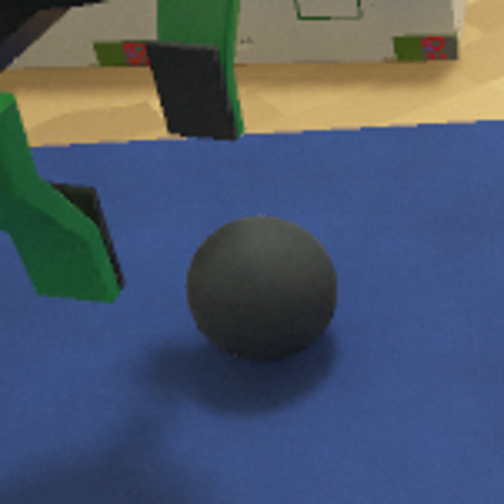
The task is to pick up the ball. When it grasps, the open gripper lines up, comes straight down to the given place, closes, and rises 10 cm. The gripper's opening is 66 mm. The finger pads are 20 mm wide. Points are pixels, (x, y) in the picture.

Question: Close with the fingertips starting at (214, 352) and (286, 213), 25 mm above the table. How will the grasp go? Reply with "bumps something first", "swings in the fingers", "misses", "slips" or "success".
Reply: success
